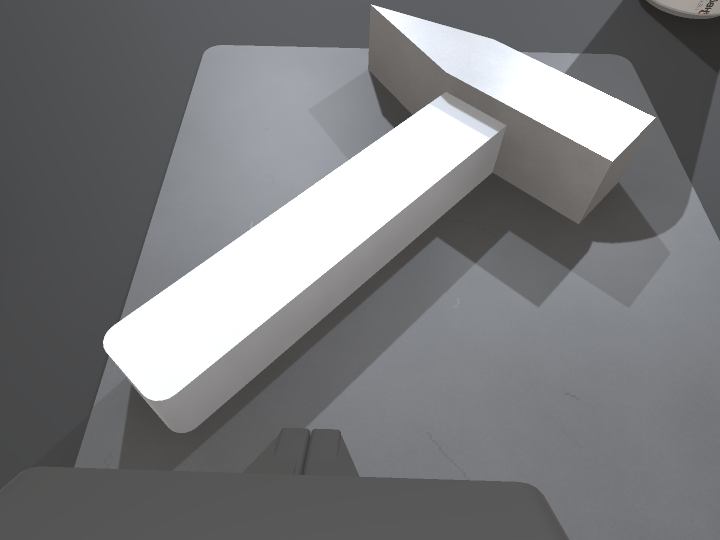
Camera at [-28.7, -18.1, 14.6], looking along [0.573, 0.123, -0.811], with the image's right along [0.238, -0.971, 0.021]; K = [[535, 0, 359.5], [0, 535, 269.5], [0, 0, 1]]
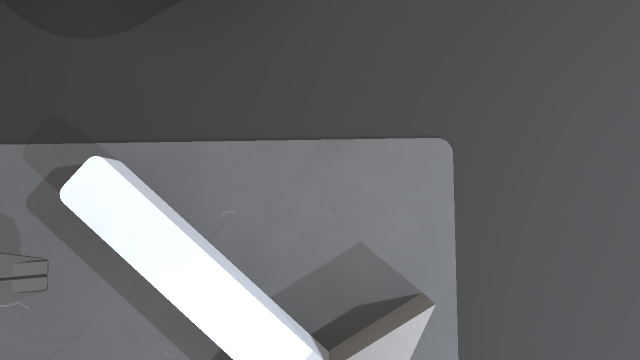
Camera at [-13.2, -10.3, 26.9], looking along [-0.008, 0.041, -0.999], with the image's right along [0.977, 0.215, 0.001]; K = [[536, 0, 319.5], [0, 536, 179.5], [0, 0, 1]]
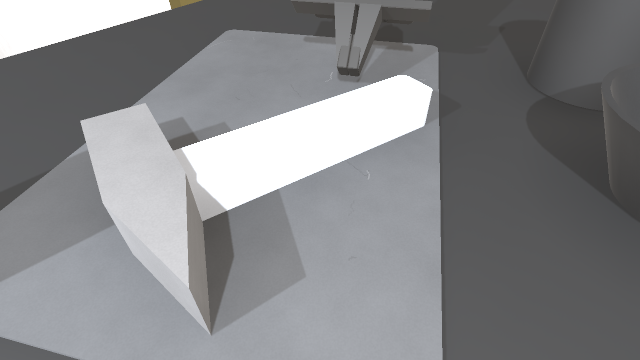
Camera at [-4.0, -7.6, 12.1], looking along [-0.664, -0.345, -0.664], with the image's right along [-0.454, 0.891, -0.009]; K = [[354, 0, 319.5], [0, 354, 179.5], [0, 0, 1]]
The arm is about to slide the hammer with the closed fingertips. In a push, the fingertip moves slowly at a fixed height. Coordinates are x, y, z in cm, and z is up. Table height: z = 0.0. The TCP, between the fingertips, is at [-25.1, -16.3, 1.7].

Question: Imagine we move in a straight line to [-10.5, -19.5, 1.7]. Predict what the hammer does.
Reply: It slides, and turns clockwise by about 20° (seen from above).

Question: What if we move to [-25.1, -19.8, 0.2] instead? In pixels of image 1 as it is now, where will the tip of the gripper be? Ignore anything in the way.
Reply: [446, 507]
